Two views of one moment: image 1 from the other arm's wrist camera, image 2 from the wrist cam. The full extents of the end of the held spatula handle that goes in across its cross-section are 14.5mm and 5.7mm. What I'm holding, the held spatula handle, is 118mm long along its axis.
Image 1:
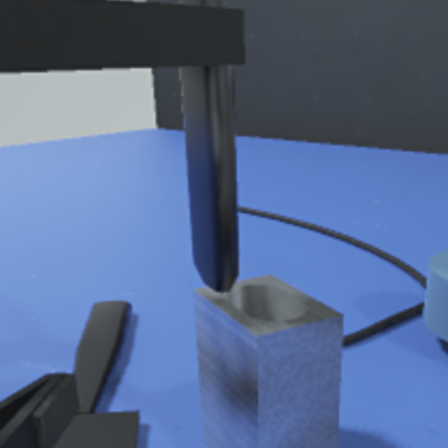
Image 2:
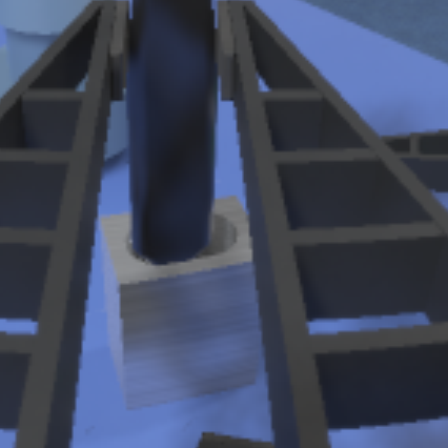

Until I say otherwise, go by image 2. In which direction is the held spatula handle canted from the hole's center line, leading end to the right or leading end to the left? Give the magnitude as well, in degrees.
0.0°

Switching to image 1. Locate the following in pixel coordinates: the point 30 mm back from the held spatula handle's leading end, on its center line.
[209, 131]

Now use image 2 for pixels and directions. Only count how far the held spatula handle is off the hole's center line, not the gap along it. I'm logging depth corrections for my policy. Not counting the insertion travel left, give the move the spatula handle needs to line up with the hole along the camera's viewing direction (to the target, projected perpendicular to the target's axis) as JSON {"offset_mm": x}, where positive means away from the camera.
{"offset_mm": 9.6}

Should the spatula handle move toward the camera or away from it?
away

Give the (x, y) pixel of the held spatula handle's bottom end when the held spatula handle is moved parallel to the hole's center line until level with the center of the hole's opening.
[172, 271]

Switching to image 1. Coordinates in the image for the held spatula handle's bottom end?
[216, 285]

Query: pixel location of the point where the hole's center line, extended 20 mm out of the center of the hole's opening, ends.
[263, 205]

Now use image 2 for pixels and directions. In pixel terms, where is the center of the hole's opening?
[181, 237]

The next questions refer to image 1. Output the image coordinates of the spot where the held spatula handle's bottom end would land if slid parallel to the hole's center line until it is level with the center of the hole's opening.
[217, 303]

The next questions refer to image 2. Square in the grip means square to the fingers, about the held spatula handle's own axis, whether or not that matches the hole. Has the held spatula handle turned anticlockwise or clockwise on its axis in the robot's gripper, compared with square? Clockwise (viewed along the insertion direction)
Anticlockwise

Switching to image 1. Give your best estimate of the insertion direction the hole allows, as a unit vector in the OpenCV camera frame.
[0.00, 0.90, 0.43]

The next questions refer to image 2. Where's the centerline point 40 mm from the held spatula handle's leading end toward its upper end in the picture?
[172, 64]

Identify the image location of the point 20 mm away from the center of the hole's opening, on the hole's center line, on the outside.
[182, 154]

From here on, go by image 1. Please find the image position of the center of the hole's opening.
[264, 301]

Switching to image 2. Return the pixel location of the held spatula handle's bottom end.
[172, 257]

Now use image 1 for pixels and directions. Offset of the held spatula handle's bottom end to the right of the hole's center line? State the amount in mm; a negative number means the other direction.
-9.8

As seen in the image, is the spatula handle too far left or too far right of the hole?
Too far left
